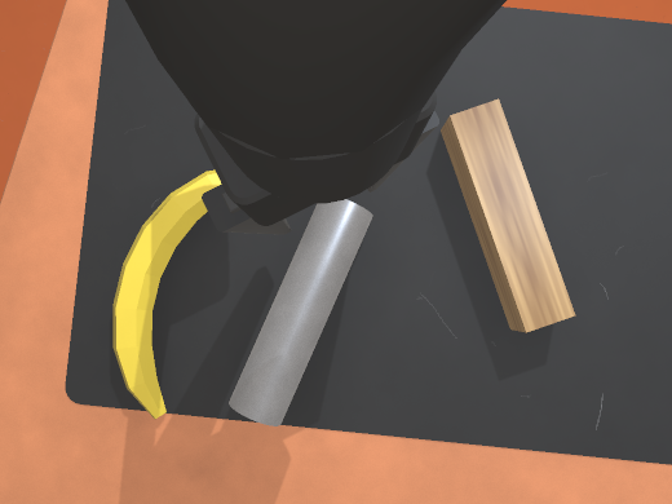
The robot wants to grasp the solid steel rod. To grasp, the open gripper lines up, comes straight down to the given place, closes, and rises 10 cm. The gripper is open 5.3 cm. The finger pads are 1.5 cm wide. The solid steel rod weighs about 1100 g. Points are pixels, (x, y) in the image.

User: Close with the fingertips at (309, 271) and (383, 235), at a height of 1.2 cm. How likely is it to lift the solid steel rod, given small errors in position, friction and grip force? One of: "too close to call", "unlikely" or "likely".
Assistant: unlikely
